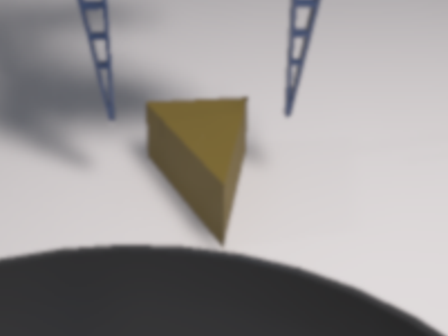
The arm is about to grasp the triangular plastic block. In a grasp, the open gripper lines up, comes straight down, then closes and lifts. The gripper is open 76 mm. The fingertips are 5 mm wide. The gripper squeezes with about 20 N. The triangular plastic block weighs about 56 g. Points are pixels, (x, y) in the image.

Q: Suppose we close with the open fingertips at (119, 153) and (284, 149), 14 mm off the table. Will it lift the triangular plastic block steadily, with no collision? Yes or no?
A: Yes
